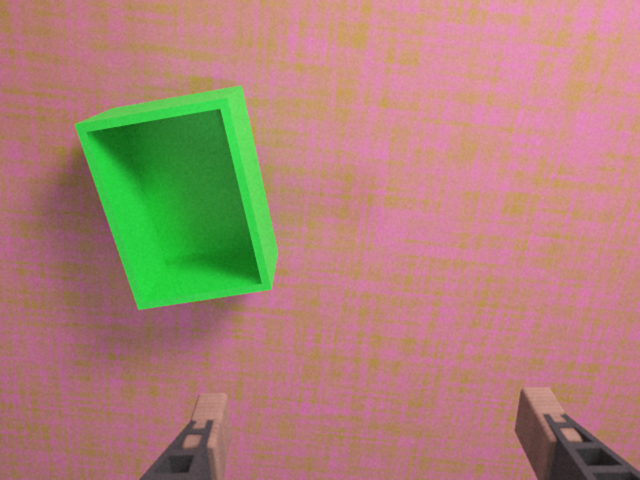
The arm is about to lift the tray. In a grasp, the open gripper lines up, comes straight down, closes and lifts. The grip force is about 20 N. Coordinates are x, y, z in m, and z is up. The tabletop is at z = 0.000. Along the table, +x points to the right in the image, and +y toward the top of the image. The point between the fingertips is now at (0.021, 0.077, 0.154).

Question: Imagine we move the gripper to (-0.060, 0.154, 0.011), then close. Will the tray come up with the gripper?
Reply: No
